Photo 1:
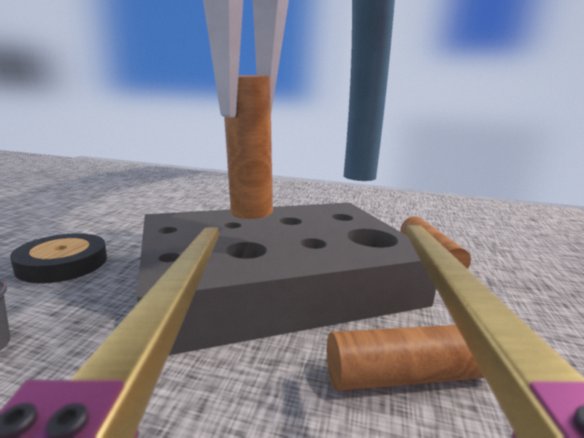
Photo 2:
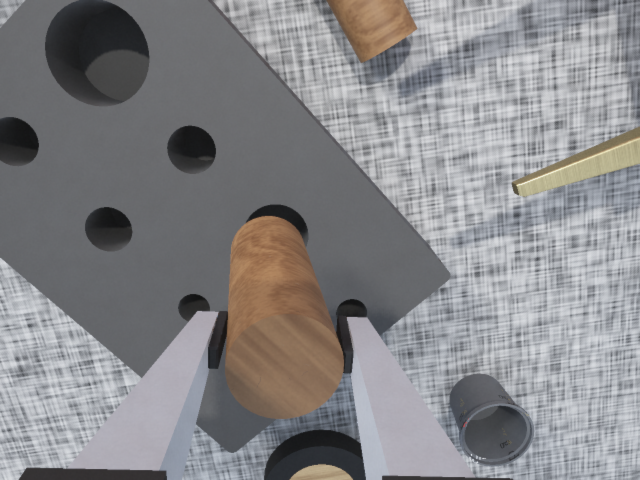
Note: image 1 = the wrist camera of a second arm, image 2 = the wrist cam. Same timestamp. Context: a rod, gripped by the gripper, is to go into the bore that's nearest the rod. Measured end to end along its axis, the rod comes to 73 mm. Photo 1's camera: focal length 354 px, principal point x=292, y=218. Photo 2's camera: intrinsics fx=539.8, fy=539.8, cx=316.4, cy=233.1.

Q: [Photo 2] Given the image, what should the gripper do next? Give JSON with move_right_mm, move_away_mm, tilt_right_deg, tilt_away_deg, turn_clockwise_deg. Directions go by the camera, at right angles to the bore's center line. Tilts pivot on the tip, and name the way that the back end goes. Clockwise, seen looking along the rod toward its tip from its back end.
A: {"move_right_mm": 2.0, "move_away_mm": 2.1, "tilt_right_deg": -5, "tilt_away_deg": 0, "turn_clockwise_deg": 0}

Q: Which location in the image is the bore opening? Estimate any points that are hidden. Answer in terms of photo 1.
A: x=246, y=249

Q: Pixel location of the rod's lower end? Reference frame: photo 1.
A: x=251, y=210

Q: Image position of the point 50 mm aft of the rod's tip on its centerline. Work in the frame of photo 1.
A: x=248, y=123

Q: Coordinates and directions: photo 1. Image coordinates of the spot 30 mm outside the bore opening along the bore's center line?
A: x=246, y=202

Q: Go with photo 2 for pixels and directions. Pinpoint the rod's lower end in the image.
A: x=268, y=251

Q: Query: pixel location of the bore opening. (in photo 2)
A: x=275, y=236

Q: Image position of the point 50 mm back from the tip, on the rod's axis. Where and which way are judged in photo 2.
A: x=278, y=318

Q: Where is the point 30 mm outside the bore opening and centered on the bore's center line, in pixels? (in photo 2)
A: x=272, y=263

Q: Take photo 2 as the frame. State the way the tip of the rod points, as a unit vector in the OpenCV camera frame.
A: [-0.13, -0.30, 0.94]

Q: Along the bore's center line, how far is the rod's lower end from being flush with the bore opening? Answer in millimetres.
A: 25 mm

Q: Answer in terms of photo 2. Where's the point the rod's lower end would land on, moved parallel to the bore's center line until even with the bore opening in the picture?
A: x=271, y=230

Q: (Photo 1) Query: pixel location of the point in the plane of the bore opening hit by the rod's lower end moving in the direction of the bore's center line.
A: x=251, y=249

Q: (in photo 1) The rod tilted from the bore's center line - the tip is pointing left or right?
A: right
